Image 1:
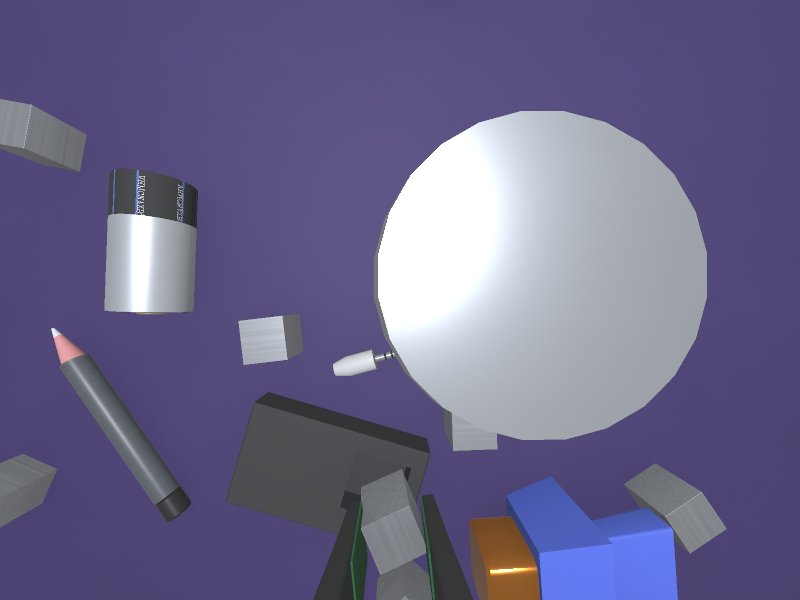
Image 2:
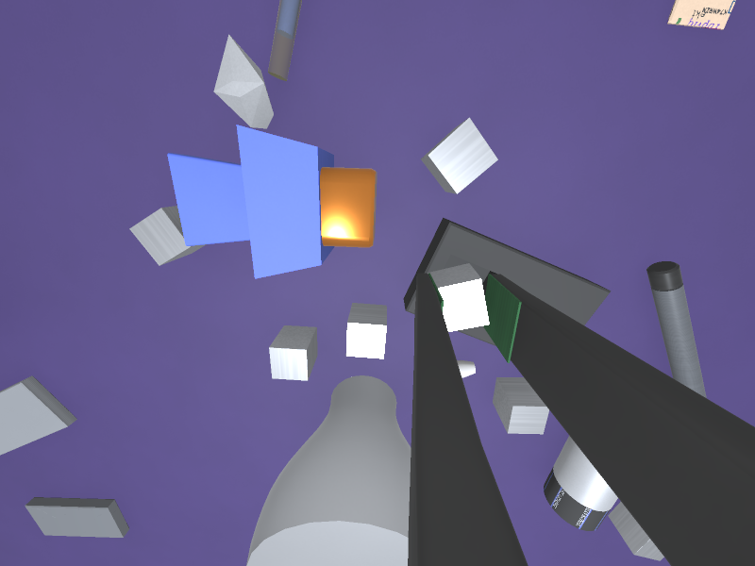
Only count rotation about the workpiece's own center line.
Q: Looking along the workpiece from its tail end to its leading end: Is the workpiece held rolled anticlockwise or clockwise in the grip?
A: Anticlockwise

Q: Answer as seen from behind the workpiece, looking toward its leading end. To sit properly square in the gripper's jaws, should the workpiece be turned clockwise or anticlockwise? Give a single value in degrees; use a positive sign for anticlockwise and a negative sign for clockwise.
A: -16

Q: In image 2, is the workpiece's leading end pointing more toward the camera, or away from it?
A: Away

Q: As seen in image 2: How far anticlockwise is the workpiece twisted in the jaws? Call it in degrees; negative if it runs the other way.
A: 16

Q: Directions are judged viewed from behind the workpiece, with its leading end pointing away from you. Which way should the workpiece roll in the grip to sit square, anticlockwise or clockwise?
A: Clockwise
